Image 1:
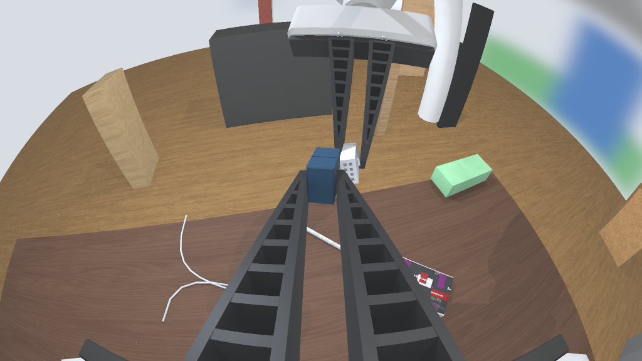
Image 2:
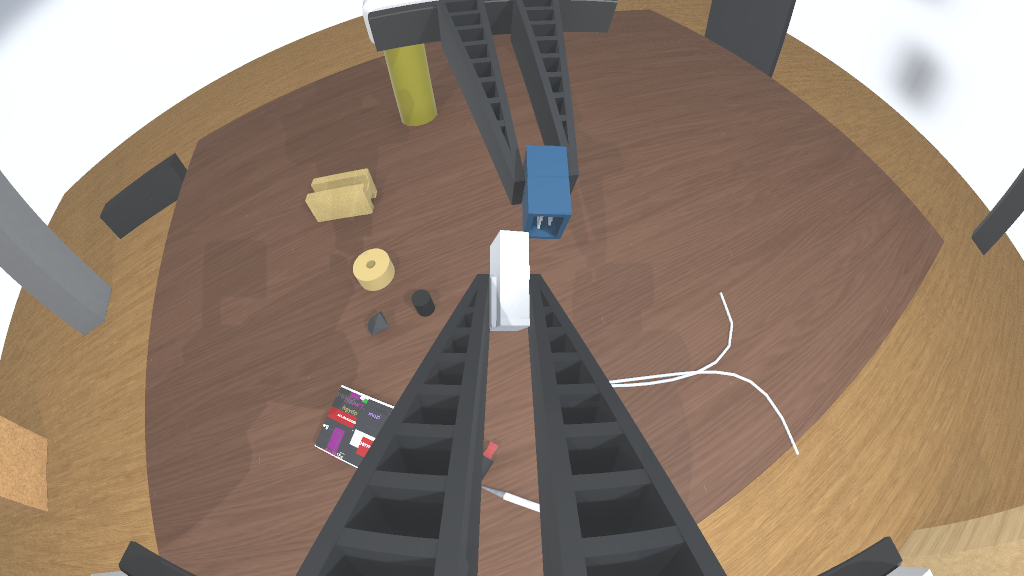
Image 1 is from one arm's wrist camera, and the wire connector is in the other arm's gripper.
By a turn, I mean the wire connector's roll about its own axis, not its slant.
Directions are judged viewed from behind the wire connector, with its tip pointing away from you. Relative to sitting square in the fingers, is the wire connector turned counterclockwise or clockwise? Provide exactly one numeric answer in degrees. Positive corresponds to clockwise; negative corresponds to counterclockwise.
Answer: 14
